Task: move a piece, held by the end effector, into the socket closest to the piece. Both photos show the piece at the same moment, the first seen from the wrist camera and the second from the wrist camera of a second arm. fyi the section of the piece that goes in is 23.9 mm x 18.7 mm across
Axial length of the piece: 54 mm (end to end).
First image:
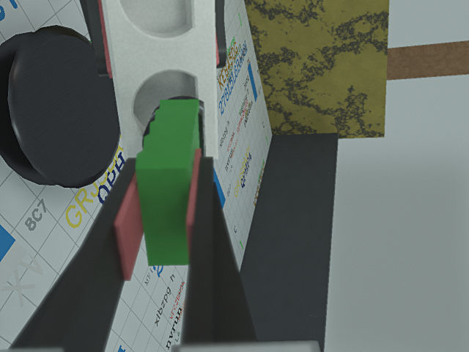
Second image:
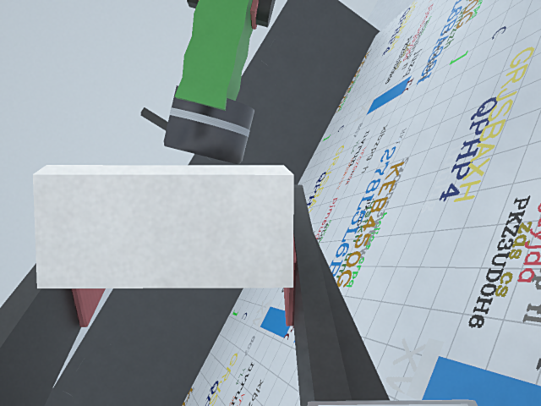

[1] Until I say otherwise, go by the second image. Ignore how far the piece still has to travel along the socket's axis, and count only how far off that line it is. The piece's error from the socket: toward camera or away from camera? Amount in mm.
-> Away from camera, 6.1 mm.

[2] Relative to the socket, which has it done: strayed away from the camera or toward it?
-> away

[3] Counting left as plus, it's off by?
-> 2.3 mm

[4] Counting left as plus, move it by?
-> -2.3 mm

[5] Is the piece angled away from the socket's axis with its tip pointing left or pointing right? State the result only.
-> Left

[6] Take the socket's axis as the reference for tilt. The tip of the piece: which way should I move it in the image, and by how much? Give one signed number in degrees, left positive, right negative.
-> -13.8°

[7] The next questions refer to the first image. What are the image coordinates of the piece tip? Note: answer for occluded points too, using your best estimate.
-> (185, 129)

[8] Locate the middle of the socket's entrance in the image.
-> (173, 110)

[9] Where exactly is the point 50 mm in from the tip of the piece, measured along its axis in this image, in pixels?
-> (168, 210)

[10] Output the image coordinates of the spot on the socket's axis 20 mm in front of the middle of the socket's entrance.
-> (183, 132)

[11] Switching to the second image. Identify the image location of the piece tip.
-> (196, 154)

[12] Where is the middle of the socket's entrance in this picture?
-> (205, 165)

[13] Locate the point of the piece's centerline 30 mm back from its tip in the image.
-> (223, 38)

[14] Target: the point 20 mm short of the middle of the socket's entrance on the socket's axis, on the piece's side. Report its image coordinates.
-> (204, 83)

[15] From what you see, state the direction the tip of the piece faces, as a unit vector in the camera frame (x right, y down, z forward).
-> [-0.24, 0.97, 0.07]

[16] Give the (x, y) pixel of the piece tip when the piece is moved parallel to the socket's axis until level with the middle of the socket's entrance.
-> (196, 165)

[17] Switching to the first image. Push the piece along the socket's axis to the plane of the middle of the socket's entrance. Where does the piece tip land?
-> (183, 126)
